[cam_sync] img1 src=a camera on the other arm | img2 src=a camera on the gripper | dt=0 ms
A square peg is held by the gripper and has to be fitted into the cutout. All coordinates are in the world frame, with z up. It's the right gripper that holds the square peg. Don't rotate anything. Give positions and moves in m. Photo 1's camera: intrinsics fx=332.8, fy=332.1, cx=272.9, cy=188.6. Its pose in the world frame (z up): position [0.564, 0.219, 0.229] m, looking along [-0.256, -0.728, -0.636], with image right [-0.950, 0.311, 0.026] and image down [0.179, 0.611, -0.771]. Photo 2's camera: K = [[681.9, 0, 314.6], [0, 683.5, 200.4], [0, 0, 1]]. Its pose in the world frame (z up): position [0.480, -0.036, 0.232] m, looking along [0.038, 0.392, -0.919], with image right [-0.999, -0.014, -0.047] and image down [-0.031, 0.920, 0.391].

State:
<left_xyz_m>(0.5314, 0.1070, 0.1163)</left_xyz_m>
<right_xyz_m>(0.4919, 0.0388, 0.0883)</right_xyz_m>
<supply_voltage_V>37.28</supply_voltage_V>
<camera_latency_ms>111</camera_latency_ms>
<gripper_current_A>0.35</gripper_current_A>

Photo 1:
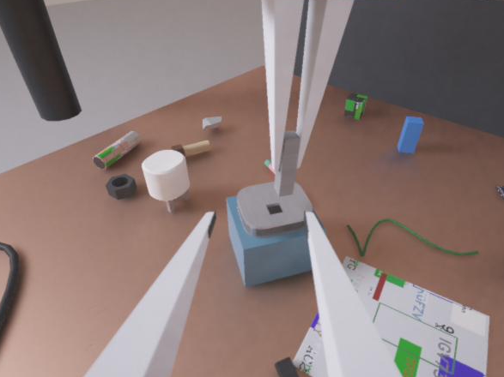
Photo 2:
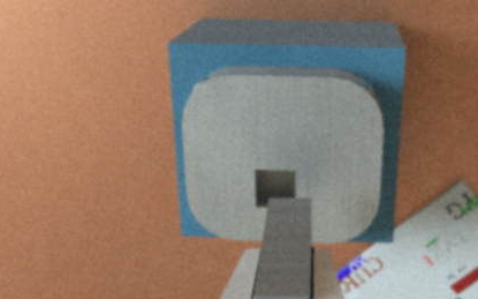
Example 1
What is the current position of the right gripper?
(0.4919, 0.0388, 0.0883)
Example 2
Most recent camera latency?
111 ms
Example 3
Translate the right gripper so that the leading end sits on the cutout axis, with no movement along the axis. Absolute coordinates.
(0.4977, 0.0380, 0.0883)
